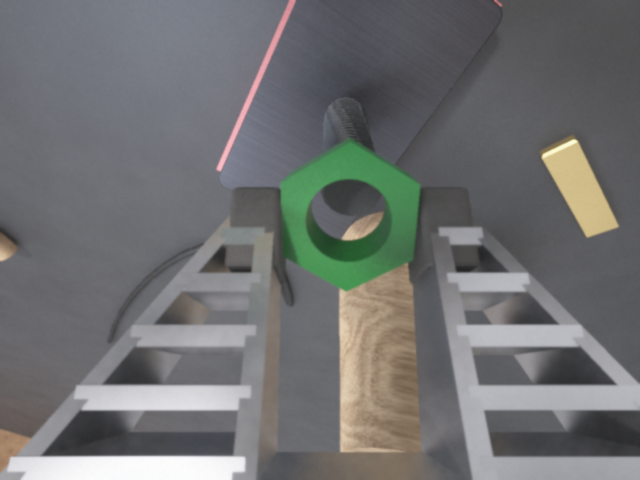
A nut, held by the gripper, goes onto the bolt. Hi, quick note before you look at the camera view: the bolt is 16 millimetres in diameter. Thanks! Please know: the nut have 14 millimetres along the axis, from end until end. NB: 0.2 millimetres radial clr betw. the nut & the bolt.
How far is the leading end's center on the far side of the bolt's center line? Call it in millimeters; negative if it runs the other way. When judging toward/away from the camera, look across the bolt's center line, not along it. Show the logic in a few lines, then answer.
Leading end at (347, 205), bolt at (352, 190)
Gap along the axis ≈ 10.1 mm
Pushed straight on, it lands at (346, 185)
Its miss has a component of 5.9 px toward the camera
Scale that way ≈ 3.61 px/mm
Offset = 5.9 / 3.61 = 1.6 mm
=> -1.6
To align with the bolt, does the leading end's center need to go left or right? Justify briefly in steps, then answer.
Leading end at (347, 205), bolt at (352, 190)
Gap along the axis ≈ 10.1 mm
Pushed straight on, it lands at (346, 185)
Its miss has a component of 5.4 px left
Scale that way ≈ 4.04 px/mm
Offset = 5.4 / 4.04 = 1.3 mm
=> Right
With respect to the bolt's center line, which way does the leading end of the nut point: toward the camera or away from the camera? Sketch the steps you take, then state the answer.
If it were straight, the nut would be seen about 30° from end-on
It's seen about 13° from end-on
Its rear end leans 30 - 13 = 17° toward the camera, so its leading end points away from the camera
=> Away
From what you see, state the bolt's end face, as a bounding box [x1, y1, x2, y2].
[323, 163, 381, 215]
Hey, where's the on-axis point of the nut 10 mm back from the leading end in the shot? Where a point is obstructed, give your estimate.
(348, 217)
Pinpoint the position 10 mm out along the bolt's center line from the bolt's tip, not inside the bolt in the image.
(354, 211)
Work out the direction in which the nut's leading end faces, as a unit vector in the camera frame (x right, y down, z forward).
[0.07, -0.33, 0.94]
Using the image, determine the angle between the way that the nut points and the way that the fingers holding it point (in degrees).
50
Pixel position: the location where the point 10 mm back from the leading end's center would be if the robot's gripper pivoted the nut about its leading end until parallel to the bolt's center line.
(349, 229)
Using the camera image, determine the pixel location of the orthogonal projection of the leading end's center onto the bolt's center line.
(354, 211)
